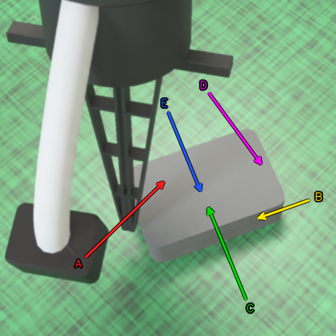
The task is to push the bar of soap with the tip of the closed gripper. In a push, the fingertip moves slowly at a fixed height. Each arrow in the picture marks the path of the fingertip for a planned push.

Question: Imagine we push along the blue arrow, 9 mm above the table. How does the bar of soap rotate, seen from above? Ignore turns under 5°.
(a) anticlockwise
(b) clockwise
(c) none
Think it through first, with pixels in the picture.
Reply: The push goes from [168, 112] to [200, 190].
In the picture, it goes mostly down.
The center of mass is at [204, 194].
The push's line passes through the center of mass.
Pushing down, through the center of mass, slides it with almost no turn.
Answer: c
